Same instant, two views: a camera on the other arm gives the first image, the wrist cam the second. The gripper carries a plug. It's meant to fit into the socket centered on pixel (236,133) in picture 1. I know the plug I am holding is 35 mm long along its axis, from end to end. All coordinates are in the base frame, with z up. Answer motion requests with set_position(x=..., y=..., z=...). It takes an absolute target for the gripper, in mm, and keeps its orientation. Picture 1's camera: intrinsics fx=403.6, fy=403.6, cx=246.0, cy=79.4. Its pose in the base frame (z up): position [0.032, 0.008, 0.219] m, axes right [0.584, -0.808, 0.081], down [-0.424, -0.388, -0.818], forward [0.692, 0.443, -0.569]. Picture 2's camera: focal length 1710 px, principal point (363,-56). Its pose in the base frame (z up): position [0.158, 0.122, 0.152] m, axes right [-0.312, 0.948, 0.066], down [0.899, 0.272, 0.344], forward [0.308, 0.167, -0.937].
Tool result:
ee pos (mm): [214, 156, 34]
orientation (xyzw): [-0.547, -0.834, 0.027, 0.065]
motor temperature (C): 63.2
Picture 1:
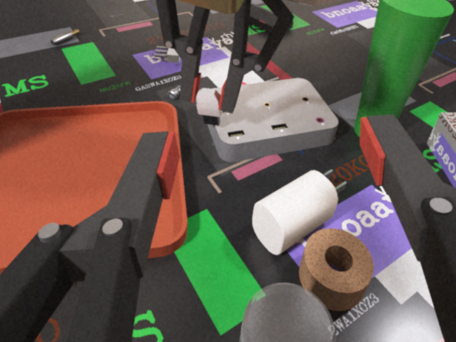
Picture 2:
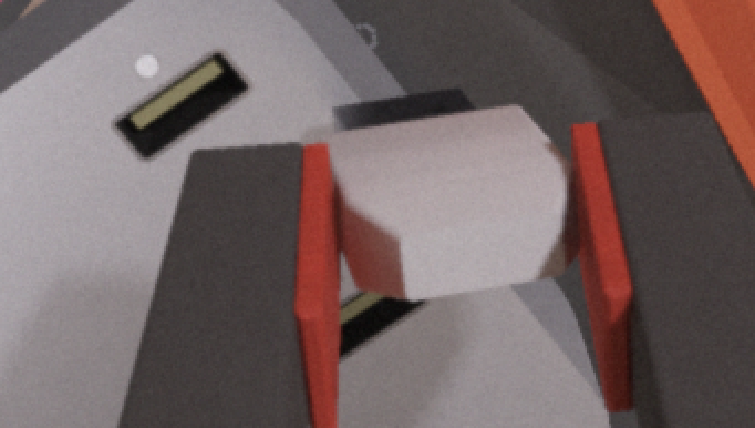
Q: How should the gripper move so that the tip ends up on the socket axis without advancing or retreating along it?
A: set_position(x=220, y=137, z=34)
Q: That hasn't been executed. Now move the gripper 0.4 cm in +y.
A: set_position(x=214, y=160, z=34)
